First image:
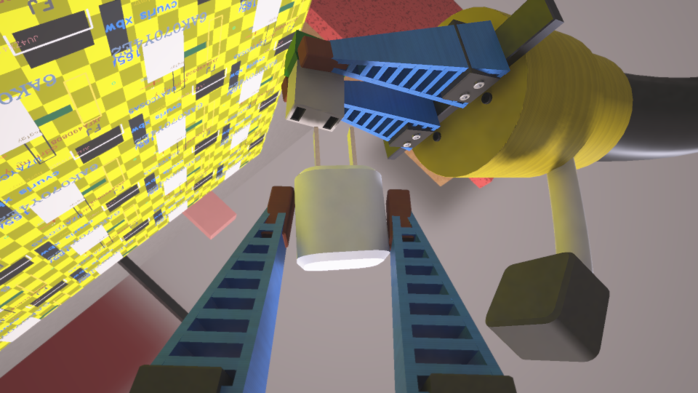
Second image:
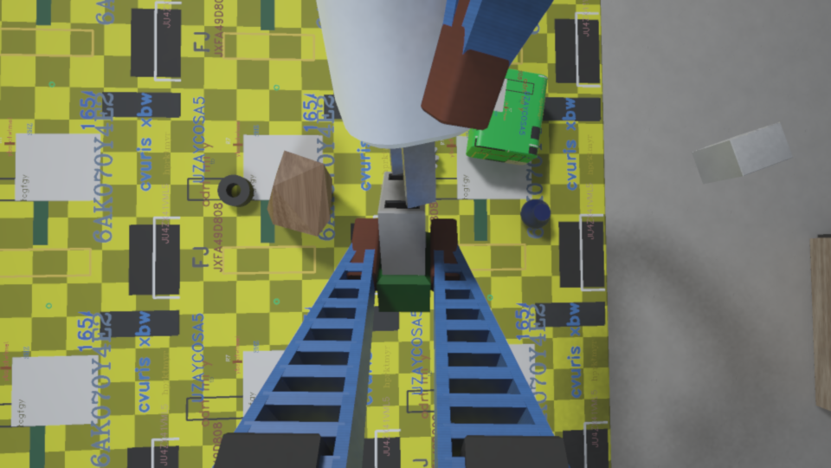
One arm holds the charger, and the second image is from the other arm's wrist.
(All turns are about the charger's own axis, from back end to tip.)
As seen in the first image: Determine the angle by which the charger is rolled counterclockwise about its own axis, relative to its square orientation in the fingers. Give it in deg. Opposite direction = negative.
-9
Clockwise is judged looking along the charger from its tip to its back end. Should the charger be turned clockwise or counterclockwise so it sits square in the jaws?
clockwise
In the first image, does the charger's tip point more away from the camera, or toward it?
away
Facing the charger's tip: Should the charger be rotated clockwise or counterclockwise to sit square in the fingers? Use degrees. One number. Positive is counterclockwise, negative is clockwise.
-9
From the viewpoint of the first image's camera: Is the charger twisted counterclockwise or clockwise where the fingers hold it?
clockwise
